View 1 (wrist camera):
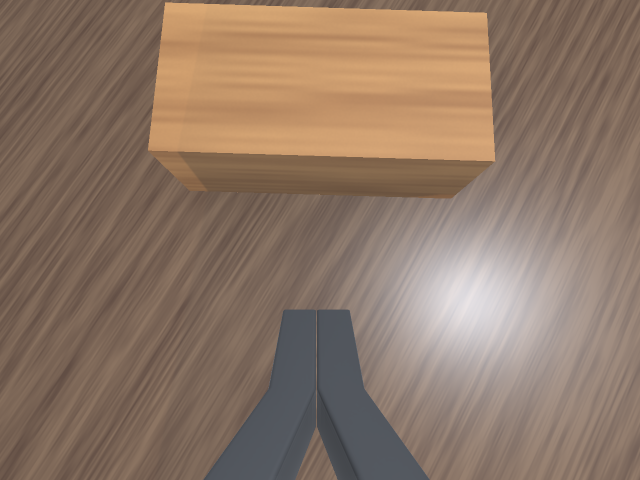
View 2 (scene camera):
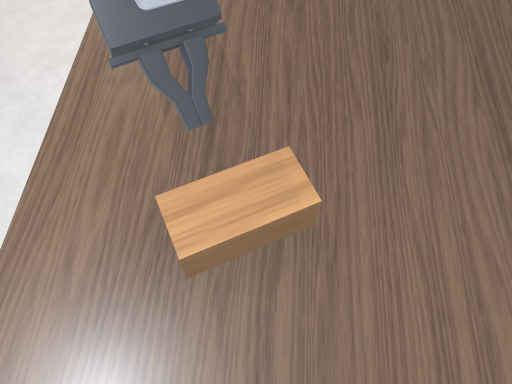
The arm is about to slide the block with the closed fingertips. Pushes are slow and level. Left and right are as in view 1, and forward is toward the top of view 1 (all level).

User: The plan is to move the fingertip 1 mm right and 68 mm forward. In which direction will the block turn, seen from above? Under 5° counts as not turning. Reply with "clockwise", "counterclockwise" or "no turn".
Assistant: no turn

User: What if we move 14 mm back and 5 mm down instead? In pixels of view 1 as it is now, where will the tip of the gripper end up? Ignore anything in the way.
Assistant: [316, 379]
